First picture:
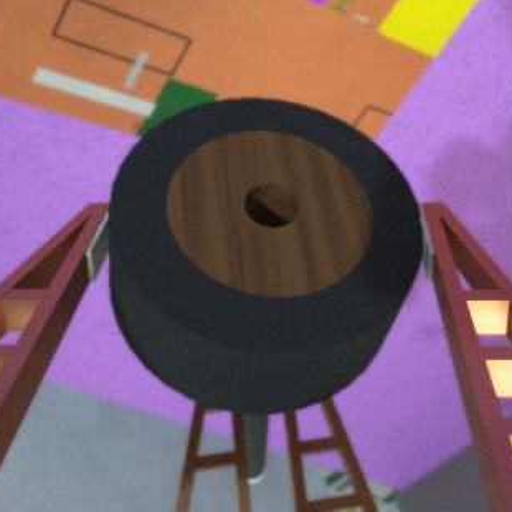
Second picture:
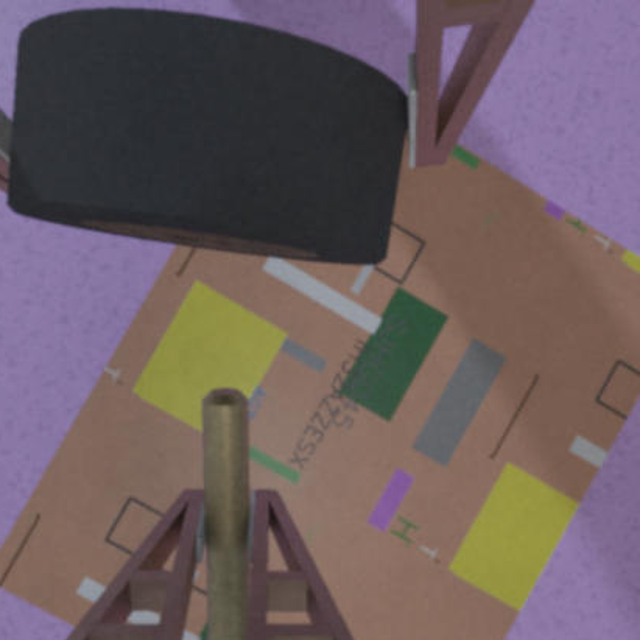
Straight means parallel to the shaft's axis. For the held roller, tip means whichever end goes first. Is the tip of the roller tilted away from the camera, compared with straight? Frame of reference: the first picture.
No
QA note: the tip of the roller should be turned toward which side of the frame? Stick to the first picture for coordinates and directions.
Right
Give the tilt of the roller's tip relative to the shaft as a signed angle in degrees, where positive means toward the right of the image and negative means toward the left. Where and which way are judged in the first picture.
-7°
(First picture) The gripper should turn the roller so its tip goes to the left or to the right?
So the tip goes to the right.
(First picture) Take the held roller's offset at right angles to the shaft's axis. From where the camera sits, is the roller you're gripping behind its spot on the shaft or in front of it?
In front
